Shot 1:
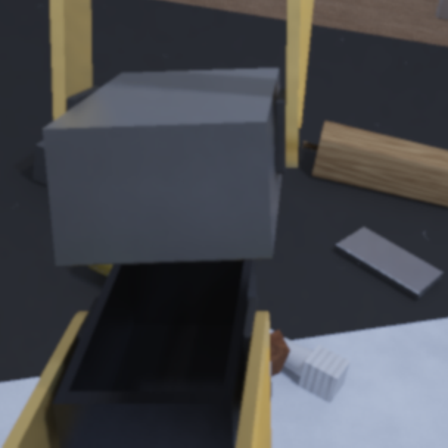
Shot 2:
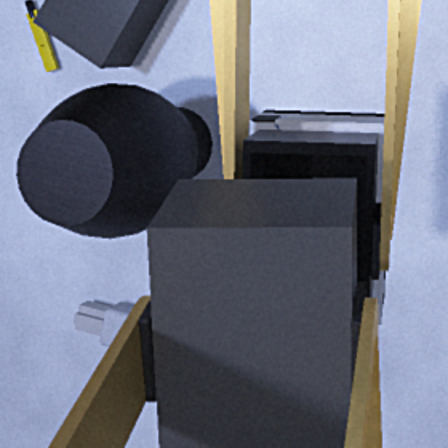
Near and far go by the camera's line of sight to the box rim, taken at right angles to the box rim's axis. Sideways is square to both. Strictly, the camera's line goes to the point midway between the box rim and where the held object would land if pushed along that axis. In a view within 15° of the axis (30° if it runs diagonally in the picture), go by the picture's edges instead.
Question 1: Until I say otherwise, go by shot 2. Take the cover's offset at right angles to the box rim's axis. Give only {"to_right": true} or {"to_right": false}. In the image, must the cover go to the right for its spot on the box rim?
{"to_right": true}
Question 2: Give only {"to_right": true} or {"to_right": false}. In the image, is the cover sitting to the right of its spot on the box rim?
{"to_right": false}
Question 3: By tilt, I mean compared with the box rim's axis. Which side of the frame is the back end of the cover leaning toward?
Right
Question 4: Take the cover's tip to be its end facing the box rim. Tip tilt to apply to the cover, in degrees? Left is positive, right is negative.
-6.2°
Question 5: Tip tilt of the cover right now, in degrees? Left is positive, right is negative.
+6.2°
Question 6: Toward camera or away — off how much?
8 mm away from the camera.
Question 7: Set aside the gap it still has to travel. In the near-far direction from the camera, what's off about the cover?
It's too far from the camera.
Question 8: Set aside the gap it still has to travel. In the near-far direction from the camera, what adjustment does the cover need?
Move it nearer the camera.
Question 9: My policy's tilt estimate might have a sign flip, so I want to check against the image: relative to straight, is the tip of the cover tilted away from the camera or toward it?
The tip is tilted toward the camera.
